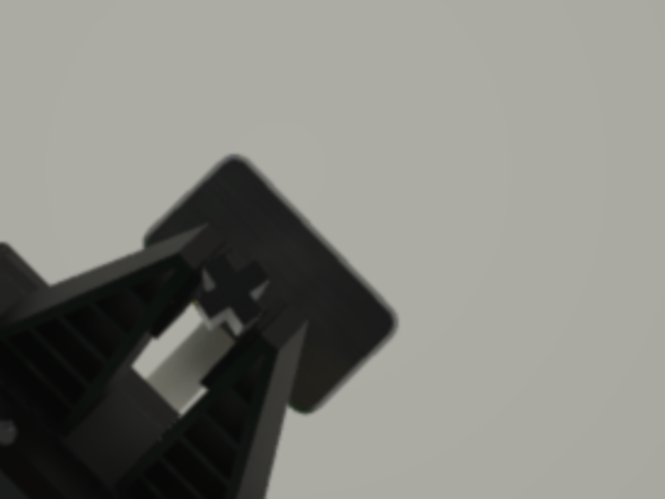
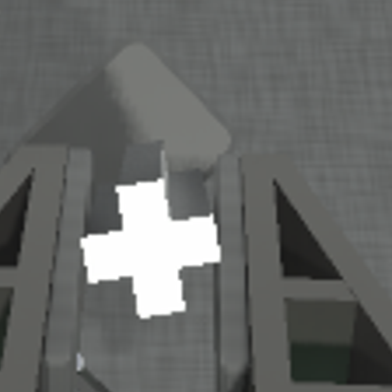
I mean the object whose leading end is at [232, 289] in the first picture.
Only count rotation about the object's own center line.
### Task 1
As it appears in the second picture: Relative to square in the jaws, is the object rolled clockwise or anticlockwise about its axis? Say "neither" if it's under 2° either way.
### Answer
anticlockwise
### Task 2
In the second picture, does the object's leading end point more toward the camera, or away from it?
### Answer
away
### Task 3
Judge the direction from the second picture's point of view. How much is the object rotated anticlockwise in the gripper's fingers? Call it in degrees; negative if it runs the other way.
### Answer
11.8
